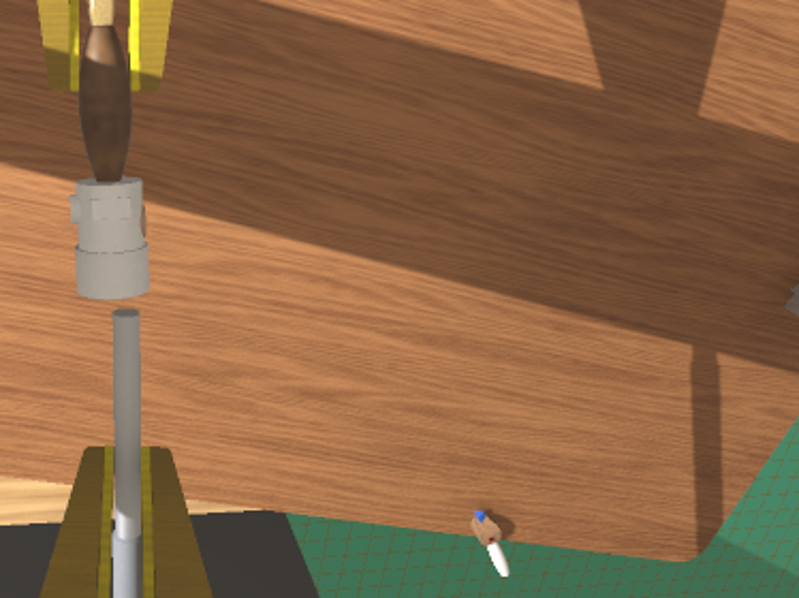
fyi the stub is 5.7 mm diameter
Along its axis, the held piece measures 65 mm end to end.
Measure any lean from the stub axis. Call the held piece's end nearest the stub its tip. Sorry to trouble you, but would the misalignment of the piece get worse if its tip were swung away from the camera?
No
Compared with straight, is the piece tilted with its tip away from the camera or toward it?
It's tilted with its tip toward the camera.
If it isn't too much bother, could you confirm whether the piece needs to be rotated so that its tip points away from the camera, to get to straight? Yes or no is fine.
Yes
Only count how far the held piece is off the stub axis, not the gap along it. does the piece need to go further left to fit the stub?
no
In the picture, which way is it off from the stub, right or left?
left
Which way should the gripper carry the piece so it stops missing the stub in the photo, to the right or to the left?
It should carry it to the right.
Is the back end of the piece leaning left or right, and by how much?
Left, 1.9°
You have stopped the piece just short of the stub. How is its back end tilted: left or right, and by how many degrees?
Left, 1.9°
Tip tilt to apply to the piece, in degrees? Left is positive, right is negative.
+1.9°
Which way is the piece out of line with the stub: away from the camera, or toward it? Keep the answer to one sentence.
It is out of line away from the camera.
